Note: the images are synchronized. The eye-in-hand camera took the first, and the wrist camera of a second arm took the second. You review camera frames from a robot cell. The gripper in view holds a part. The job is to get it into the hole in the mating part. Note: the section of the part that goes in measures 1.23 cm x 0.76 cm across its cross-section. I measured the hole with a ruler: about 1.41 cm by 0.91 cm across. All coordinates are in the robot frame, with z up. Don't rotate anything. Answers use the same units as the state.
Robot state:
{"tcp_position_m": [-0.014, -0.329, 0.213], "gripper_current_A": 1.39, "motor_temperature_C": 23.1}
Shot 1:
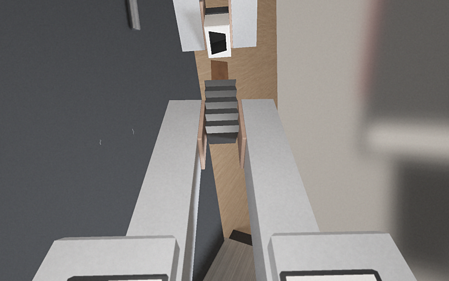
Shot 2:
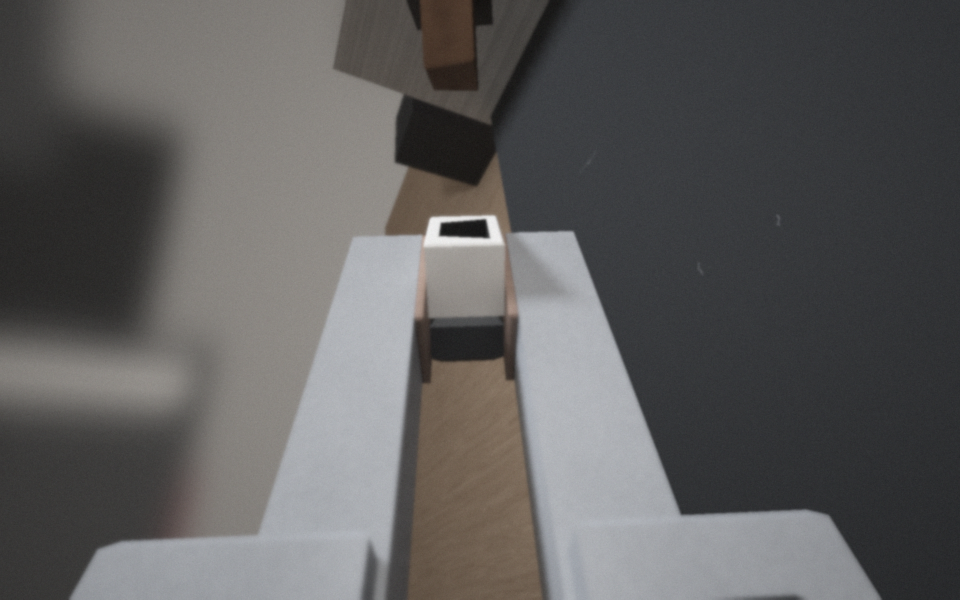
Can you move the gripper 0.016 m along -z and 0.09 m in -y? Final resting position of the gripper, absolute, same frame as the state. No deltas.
[-0.014, -0.419, 0.197]
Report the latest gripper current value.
1.39 A
